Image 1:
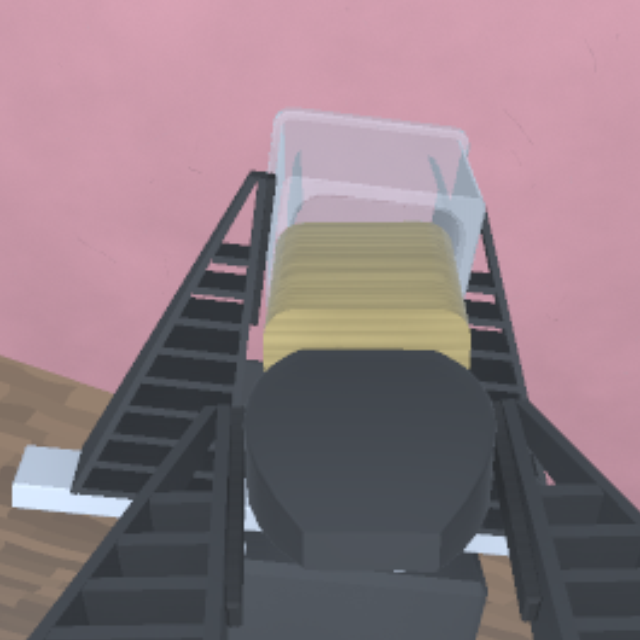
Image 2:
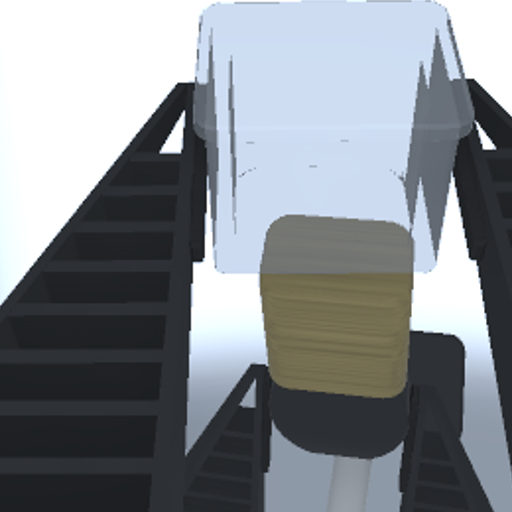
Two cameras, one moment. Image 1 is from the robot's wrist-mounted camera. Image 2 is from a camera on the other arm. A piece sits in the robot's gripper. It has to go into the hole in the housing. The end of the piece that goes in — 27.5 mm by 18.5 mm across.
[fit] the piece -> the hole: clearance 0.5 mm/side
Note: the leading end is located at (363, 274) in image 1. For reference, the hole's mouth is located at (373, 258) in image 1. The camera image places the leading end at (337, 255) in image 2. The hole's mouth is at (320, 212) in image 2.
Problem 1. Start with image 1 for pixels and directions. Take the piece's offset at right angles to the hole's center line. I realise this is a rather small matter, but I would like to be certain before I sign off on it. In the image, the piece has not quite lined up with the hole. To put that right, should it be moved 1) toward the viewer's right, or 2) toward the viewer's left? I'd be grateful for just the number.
1

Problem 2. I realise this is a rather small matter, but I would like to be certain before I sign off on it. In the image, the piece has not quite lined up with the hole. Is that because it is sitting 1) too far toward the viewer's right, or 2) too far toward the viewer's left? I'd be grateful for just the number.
2

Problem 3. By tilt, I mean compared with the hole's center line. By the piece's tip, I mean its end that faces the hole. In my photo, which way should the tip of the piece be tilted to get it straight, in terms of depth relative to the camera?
Toward the camera

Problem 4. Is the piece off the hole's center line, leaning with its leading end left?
no

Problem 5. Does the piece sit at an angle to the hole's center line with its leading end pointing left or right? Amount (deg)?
3° right

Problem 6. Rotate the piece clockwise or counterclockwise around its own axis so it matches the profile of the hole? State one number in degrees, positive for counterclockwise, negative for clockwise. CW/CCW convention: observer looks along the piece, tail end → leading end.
-9

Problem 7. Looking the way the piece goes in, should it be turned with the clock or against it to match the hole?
With it

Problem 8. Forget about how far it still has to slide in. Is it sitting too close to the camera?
Yes

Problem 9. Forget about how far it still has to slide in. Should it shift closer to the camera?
No
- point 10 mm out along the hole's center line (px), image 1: (377, 283)
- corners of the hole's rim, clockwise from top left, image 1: (299, 195), (466, 215), (443, 317), (284, 299)
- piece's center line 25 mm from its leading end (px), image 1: (365, 347)
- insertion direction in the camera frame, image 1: [0.00, -0.54, 0.84]
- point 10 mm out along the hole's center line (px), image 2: (319, 251)
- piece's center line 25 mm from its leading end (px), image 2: (338, 333)
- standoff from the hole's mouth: 16.6 mm
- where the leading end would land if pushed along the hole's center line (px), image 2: (341, 192)
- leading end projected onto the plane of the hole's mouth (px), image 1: (356, 231)

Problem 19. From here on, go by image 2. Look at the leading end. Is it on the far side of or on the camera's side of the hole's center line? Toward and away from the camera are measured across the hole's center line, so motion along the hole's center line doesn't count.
far side

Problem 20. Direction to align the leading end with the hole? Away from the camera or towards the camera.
towards
